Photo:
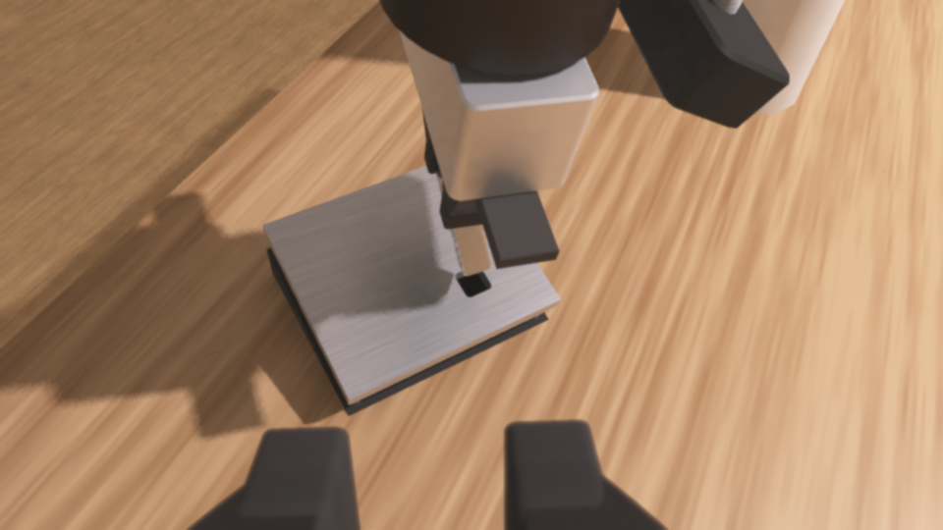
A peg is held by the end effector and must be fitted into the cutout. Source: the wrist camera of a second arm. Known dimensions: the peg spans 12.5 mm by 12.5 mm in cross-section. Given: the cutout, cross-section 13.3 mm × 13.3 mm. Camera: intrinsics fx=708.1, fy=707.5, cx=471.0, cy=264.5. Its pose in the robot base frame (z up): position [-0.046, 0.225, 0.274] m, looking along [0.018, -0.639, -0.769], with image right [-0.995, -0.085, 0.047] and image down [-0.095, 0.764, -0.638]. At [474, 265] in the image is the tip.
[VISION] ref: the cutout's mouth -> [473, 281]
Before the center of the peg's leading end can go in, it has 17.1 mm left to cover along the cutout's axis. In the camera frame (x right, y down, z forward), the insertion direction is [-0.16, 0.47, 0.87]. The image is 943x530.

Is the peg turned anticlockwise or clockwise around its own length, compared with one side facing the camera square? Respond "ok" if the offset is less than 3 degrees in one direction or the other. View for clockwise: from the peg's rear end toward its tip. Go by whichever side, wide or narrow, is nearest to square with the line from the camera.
anticlockwise
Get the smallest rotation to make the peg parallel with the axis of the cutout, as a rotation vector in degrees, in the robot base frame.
[-26, -23, 1]
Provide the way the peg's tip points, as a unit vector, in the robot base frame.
[-0.26, 0.27, -0.93]
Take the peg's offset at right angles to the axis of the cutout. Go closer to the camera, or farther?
Farther.
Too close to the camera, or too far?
Too close.
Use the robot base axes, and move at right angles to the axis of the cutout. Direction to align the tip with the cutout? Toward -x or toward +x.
-x
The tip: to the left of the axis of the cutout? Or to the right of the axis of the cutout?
left
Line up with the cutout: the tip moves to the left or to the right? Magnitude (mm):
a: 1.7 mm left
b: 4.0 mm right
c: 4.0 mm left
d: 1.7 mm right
d
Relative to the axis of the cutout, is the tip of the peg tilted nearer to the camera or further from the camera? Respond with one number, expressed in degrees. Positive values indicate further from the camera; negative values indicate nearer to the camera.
-23
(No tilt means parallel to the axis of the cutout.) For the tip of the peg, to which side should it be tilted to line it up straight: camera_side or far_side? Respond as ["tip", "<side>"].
["tip", "far_side"]
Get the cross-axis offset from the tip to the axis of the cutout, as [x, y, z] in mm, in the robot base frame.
[-2.1, -1.5, 0.0]
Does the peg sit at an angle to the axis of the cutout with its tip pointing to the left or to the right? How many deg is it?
right, 27 degrees
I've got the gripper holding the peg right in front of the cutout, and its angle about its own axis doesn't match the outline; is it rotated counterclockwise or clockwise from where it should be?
It's rotated 15° clockwise from where it should be.
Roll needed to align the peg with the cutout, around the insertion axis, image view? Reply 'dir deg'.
ccw 15
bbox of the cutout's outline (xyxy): [453, 263, 493, 299]
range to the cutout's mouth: 31.5 cm
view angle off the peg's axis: 57 degrees
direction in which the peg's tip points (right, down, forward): [0.20, 0.82, 0.54]
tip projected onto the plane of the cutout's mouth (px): [468, 283]
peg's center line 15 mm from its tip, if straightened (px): [480, 247]
